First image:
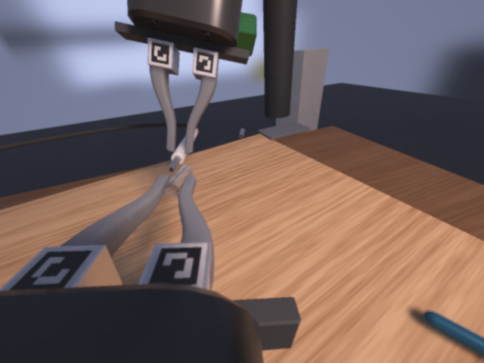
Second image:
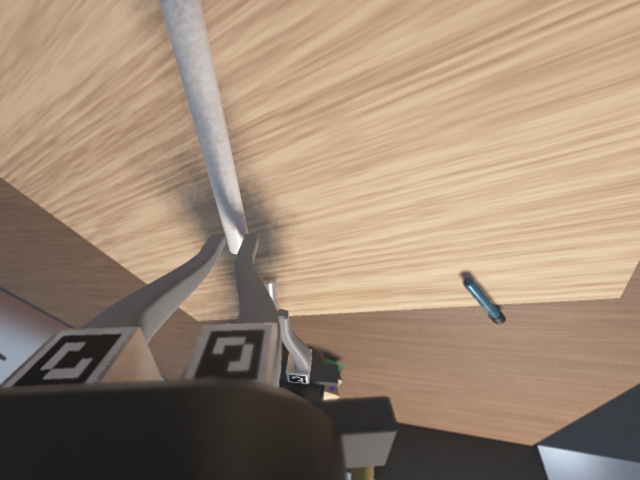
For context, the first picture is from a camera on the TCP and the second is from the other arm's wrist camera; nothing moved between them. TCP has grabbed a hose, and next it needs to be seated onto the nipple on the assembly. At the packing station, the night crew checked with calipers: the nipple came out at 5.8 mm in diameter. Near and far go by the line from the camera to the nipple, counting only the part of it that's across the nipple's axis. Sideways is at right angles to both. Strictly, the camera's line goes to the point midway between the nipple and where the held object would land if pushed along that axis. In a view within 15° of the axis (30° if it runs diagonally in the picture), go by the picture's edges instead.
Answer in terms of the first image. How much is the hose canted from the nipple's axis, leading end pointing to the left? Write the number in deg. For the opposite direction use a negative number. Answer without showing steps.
-6
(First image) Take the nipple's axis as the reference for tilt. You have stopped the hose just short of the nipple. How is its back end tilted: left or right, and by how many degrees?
Left, 6°
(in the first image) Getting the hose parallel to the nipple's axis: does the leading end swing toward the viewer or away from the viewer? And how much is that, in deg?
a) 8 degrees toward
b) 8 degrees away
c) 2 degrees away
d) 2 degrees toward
a
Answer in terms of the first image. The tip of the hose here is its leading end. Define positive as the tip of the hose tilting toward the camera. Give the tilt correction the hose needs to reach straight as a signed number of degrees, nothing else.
8
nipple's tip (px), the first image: [171, 170]
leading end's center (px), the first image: [187, 171]
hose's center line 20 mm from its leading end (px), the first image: [180, 179]
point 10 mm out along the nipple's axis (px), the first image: [167, 176]
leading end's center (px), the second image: [268, 277]
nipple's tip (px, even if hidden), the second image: [247, 276]
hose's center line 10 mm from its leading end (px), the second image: [269, 291]
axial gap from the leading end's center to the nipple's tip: 0.9 mm
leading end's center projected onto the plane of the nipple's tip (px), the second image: [268, 276]
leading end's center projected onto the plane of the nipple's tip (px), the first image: [187, 170]
